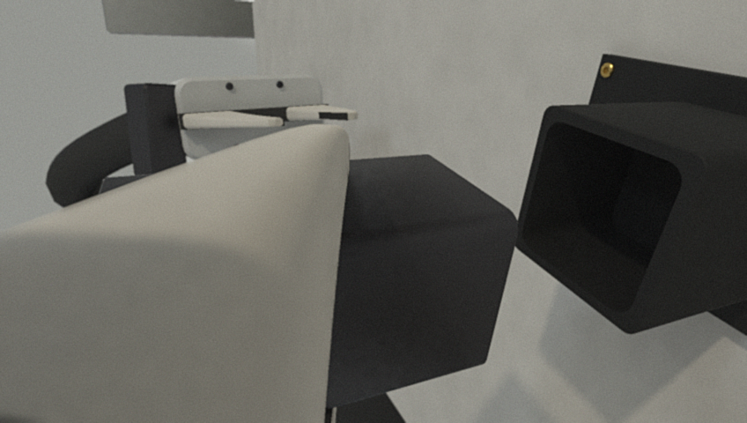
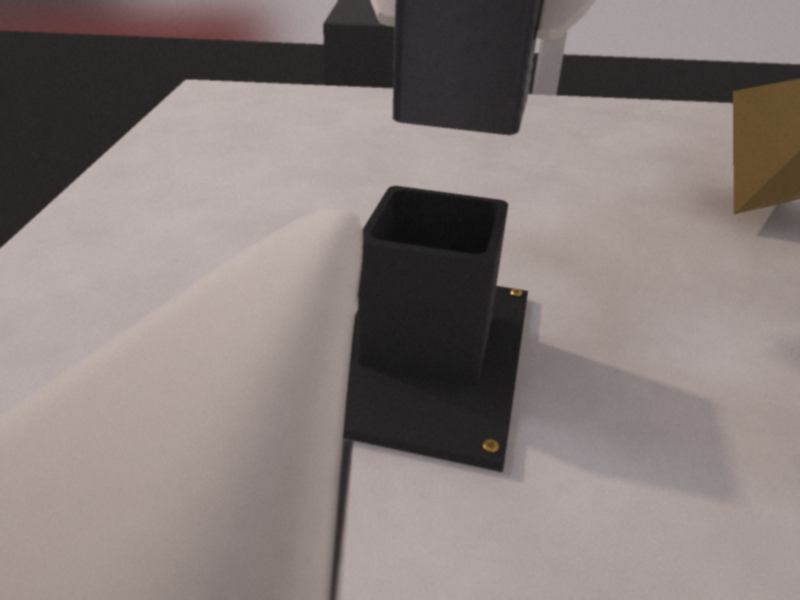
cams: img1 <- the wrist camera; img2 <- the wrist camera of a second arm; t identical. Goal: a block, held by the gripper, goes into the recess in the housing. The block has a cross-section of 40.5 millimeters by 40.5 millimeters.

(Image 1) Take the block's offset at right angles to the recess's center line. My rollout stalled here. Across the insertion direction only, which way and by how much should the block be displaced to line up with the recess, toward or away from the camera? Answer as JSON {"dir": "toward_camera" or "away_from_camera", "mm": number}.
{"dir": "toward_camera", "mm": 3}
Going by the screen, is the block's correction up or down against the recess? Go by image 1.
The correction is up on the screen.
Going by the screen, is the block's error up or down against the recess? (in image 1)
The error is down on the screen.
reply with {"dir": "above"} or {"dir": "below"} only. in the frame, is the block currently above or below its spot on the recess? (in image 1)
{"dir": "below"}
